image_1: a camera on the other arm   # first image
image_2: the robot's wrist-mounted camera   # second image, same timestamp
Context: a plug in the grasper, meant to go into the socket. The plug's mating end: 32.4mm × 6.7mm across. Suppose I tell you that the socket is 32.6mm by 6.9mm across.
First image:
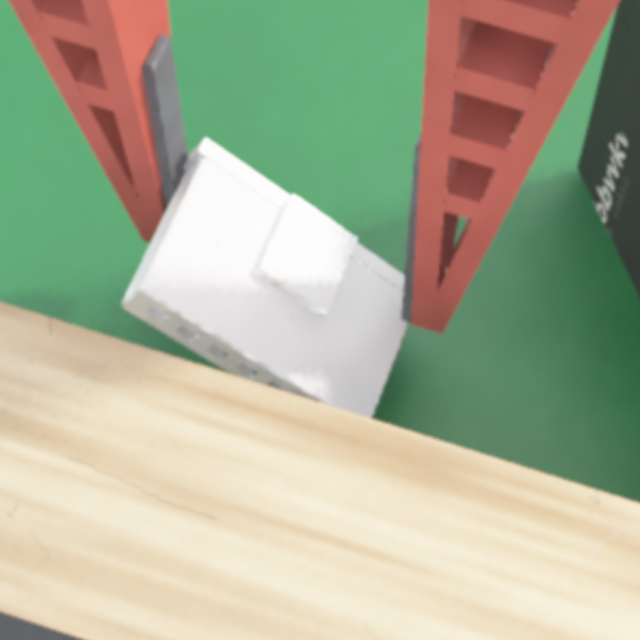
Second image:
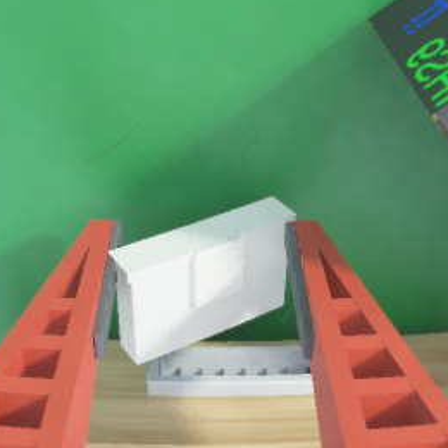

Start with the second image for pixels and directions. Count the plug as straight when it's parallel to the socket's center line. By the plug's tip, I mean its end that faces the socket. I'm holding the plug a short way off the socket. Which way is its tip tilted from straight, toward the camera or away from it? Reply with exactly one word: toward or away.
away

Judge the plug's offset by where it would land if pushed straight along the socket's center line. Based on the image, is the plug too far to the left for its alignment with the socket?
Yes

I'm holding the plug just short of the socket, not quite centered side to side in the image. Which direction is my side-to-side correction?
Rightward.

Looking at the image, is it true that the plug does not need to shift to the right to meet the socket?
No

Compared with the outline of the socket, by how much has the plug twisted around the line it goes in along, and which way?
Anticlockwise, 32°.

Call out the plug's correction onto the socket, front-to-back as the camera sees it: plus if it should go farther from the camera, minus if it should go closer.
-1.1 mm

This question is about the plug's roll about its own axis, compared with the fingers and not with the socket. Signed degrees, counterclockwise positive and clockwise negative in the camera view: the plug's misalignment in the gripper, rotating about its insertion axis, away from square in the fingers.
32°
